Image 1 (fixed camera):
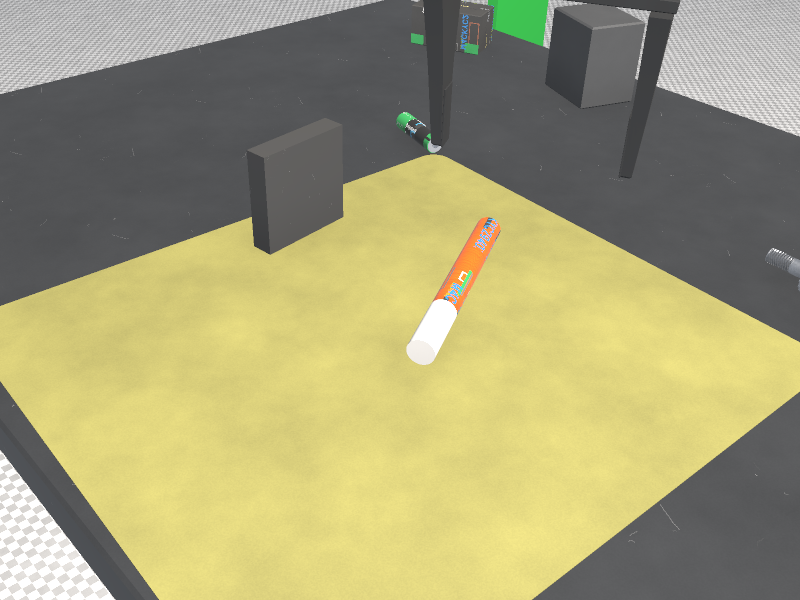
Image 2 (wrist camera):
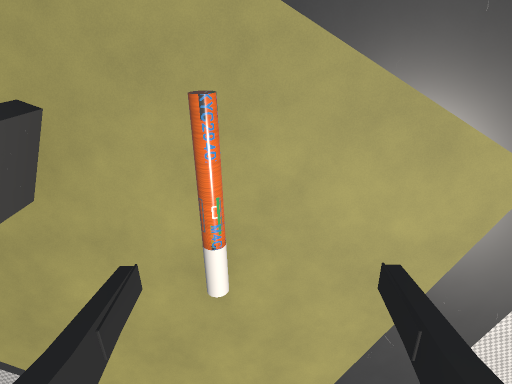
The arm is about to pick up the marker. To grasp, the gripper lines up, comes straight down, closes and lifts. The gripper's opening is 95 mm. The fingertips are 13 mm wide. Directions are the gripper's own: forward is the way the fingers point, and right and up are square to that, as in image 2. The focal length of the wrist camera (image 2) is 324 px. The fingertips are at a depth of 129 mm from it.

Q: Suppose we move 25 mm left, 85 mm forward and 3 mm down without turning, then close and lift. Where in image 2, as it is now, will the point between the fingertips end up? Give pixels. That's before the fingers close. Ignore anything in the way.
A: [222, 194]

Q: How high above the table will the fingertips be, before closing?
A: 7 mm

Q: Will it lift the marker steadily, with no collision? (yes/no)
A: yes

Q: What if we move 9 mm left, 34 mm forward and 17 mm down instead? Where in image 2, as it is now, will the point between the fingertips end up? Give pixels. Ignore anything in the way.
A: [242, 259]

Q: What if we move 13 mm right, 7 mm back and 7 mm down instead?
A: [293, 301]

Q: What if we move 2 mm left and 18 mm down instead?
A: [255, 310]

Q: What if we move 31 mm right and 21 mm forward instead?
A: [326, 245]
